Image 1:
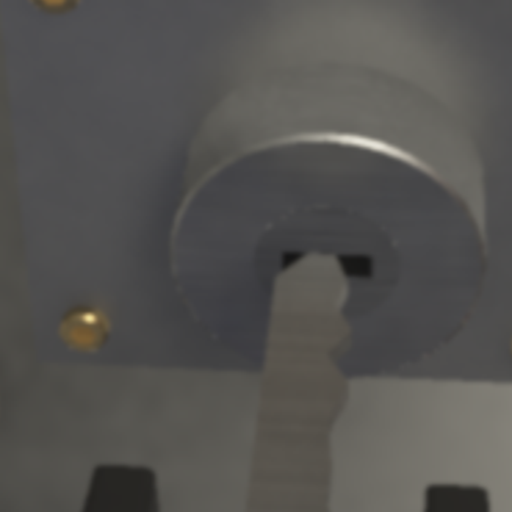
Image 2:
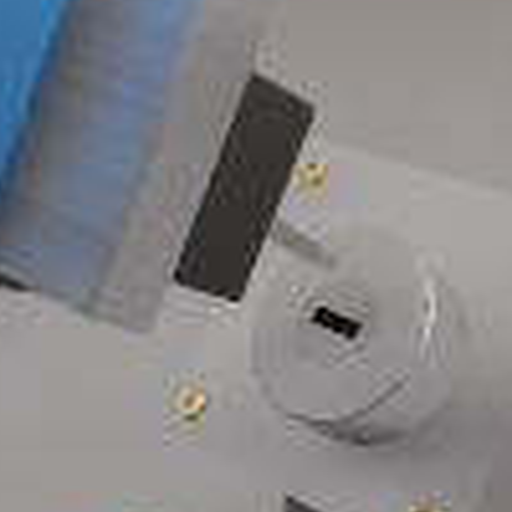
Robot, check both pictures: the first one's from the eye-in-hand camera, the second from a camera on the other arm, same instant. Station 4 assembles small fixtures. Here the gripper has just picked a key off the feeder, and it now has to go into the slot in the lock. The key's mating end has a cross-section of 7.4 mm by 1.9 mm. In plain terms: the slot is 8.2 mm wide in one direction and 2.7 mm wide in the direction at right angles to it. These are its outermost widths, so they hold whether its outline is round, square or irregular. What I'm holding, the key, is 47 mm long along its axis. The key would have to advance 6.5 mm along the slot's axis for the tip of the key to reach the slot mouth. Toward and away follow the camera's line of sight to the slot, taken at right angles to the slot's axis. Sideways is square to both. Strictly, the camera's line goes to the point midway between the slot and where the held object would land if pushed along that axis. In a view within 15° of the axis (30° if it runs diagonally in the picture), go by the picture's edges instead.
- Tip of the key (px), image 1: x=321, y=262
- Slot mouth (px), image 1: x=326, y=264
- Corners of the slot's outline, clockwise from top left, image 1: x=281, y=251, x=372, y=255, x=371, y=277, x=282, y=273
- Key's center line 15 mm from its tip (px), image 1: x=308, y=397
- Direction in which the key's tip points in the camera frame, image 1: [0.06, -0.50, 0.86]
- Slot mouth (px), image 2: x=336, y=322
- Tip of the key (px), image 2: x=333, y=266
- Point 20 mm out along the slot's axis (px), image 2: x=258, y=268
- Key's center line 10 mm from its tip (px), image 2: x=293, y=240
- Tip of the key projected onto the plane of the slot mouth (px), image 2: x=356, y=284
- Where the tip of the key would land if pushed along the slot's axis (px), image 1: x=326, y=212
